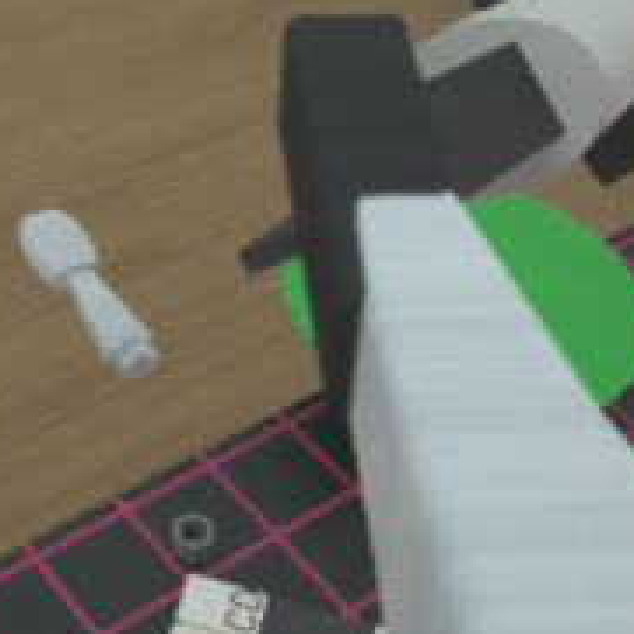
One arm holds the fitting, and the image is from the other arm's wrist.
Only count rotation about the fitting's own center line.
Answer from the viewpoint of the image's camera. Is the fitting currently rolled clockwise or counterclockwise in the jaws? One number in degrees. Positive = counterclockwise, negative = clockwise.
-7
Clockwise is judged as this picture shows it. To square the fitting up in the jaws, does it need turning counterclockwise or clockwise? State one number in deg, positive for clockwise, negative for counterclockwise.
-7
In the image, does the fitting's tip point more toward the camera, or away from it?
Toward
